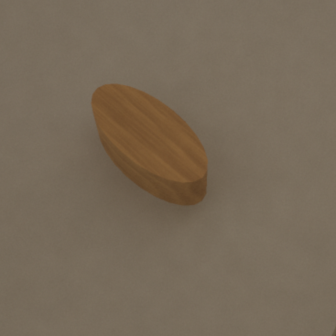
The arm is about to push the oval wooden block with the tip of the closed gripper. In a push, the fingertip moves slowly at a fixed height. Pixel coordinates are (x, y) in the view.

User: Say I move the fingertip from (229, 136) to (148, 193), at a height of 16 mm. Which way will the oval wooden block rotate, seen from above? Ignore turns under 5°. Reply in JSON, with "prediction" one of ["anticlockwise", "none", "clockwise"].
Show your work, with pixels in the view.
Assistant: In the view, it goes mostly left.
The center of mass is at (149, 143).
The push's line passes below the center of mass.
Pushing left, below the center of mass, turns it clockwise.
Answer: {"prediction": "clockwise"}
